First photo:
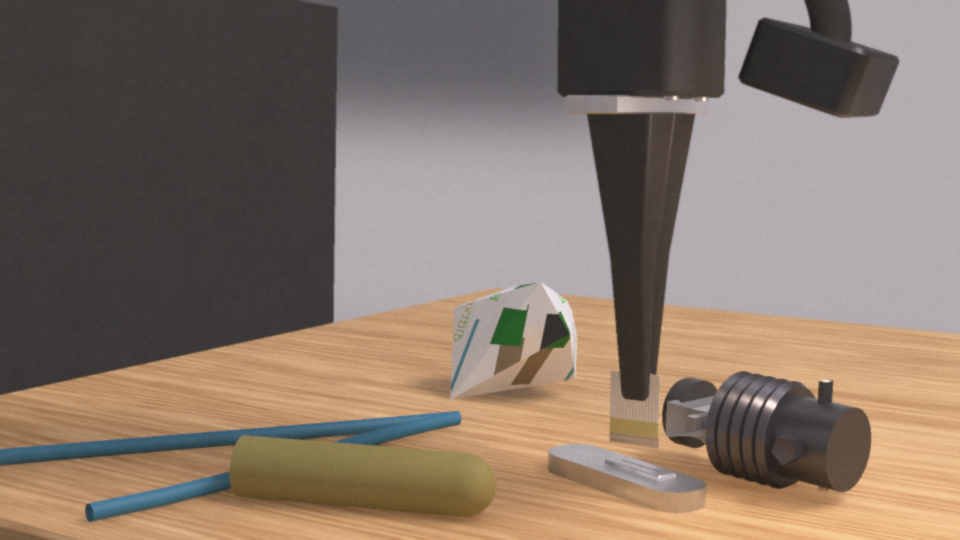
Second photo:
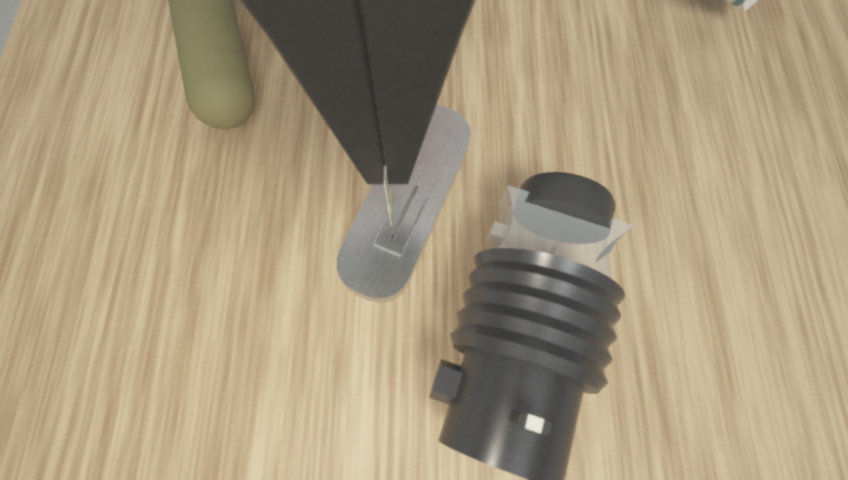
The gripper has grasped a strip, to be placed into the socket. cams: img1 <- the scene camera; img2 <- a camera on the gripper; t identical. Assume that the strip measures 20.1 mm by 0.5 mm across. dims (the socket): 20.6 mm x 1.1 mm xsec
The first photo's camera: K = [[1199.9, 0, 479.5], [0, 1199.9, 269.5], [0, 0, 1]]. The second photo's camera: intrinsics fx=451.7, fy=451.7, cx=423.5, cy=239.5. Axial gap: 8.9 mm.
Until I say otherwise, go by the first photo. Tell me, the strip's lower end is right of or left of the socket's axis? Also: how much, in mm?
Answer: 2.7 mm left

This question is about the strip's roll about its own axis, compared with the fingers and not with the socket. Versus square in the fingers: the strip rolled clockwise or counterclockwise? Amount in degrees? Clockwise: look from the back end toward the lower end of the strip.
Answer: 0.0°

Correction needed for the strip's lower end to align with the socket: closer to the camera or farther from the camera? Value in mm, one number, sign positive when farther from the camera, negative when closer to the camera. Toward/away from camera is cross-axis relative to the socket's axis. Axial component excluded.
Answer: +3.2

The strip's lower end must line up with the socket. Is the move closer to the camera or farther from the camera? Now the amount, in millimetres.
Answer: 3.2 mm farther

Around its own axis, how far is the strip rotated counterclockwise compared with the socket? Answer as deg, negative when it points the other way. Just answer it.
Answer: +22.7
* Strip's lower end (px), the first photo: [633, 444]
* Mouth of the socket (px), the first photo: [639, 465]
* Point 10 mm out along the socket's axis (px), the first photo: [640, 440]
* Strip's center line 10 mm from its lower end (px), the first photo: [634, 419]
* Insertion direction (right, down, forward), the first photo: [-0.03, 0.99, 0.12]
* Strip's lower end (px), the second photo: [392, 195]
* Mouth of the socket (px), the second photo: [404, 210]
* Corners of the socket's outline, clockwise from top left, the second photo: [415, 184], [418, 185], [393, 238], [390, 237]
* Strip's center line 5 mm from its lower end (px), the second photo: [391, 188]
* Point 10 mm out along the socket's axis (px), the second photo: [404, 198]
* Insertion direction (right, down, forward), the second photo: [-0.03, 0.31, 0.95]
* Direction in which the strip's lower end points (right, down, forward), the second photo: [-0.01, 0.33, 0.94]
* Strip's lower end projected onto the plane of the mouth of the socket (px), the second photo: [393, 206]
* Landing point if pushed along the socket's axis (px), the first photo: [632, 467]
